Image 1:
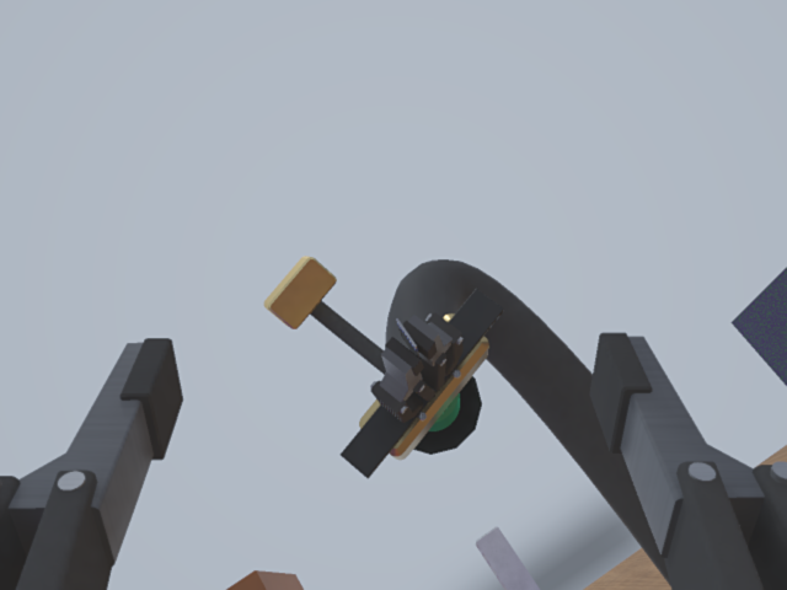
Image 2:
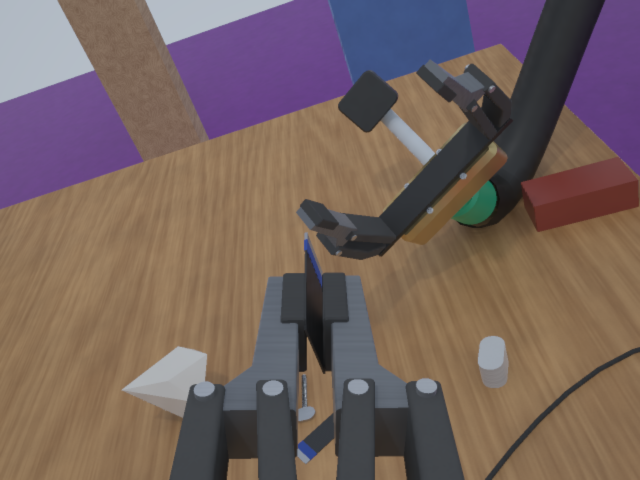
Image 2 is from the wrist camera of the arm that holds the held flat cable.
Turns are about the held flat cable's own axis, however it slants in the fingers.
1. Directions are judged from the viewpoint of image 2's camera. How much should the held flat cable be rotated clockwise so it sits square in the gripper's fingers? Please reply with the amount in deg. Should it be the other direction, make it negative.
17
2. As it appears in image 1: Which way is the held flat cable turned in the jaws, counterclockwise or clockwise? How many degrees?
Clockwise, 17°
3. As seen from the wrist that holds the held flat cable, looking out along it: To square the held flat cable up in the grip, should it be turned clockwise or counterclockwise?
Clockwise
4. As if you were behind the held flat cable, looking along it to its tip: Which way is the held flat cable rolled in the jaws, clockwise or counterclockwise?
Counterclockwise
